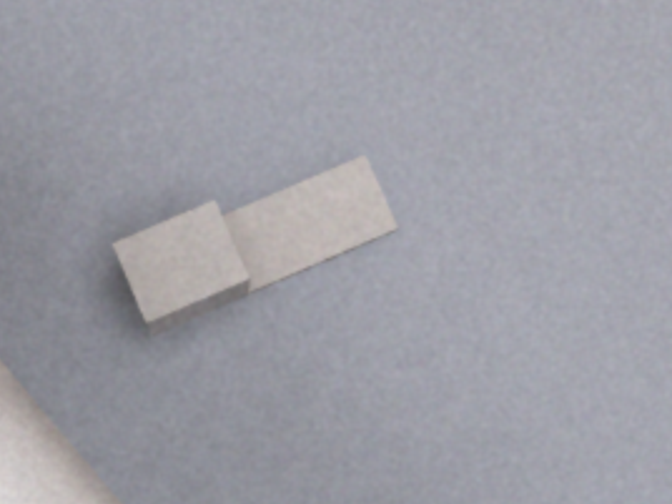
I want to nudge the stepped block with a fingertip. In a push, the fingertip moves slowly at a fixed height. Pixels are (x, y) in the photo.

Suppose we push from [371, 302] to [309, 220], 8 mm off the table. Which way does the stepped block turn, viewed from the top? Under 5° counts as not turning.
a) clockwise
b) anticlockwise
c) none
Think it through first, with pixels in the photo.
In the photo, it goes mostly up.
The center of mass is at [212, 259]. Projected to the push's height, it's at [212, 264].
The push's line passes right of the center of mass.
Pushing up, right of the center of mass, turns it counterclockwise.
Answer: b
